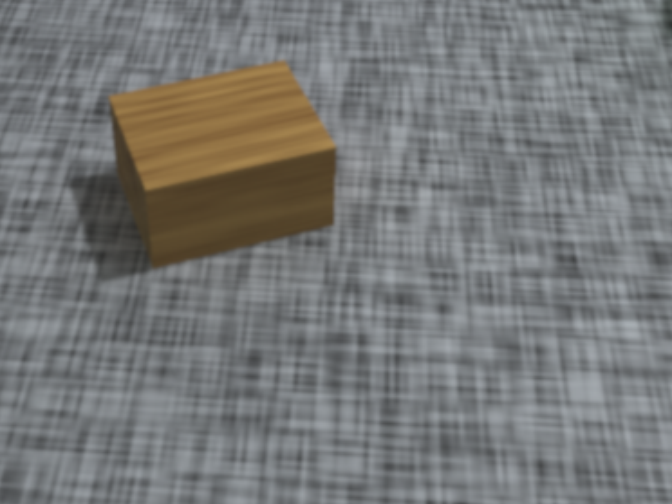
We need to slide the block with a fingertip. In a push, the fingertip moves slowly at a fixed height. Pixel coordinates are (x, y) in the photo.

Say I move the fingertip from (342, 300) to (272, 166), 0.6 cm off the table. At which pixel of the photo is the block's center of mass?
(221, 160)

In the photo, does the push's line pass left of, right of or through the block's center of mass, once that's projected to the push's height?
Right of it

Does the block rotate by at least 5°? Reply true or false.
true
